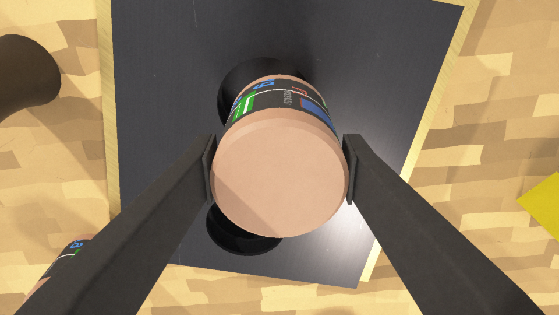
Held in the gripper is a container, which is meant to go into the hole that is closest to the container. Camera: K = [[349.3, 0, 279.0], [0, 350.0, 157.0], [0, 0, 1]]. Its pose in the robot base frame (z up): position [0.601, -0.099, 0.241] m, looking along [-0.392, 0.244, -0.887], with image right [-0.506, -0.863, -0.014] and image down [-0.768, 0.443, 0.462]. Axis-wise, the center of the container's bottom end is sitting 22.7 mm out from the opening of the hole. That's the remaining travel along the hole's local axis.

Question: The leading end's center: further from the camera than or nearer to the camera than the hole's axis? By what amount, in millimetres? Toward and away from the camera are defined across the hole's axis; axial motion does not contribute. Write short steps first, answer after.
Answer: Leading end at (279, 122), hole at (265, 106)
Gap along the axis ≈ 22.7 mm
Pushed straight in, it lands at (280, 108)
Its miss has a component of 0.2 px further from the camera
Scale that way ≈ 1.61 px/mm
Offset = 0.2 / 1.61 = 0.1 mm
Final answer: Further, 0.1 mm

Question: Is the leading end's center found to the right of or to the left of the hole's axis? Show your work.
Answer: Leading end at (279, 122), hole at (265, 106)
Gap along the axis ≈ 22.7 mm
Pushed straight in, it lands at (280, 108)
Its miss has a component of 15.0 px to the right
Scale that way ≈ 1.69 px/mm
Offset = 15.0 / 1.69 = 8.9 mm
Final answer: Right

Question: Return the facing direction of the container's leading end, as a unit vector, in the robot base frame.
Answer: [0.01, 0.01, -1.00]

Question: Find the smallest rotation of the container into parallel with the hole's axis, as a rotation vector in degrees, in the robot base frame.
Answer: [-1, 0, 0]

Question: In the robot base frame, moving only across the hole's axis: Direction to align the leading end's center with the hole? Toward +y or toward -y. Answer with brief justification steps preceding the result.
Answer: Move to the right ≈ -8.9 mm, along [-0.59, -0.81, 0.00]
Move further from the camera ≈ -0.1 mm, along [-0.81, 0.59, 0.00]
y: -8.9 × -0.81 + -0.1 × 0.59 = 7.2 mm
Final answer: +y

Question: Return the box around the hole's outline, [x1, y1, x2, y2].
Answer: [216, 57, 313, 149]

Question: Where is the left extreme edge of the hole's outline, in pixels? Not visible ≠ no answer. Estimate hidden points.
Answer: (216, 101)

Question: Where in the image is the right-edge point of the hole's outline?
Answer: (312, 111)

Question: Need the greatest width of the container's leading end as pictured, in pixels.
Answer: 90 px

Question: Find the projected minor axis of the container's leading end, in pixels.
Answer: 84 px

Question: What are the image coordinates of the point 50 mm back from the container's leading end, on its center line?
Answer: (279, 168)

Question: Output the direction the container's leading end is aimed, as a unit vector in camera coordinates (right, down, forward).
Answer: [0.00, -0.46, 0.89]
